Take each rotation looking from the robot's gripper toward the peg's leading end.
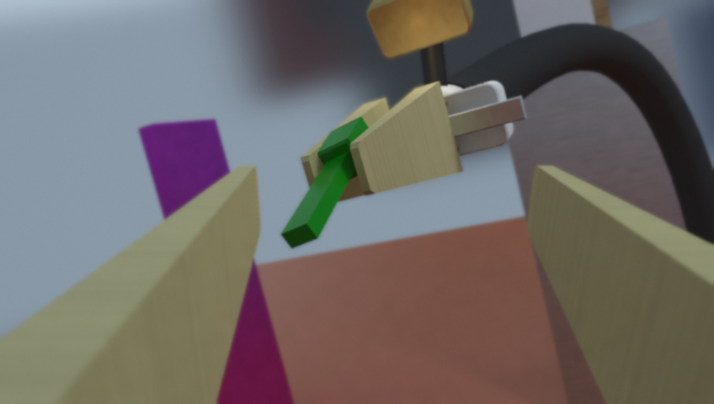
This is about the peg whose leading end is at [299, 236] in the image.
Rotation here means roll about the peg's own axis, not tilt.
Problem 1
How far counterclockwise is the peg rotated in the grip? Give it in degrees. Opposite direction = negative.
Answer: -10.5
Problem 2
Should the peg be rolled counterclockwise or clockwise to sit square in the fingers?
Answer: Counterclockwise
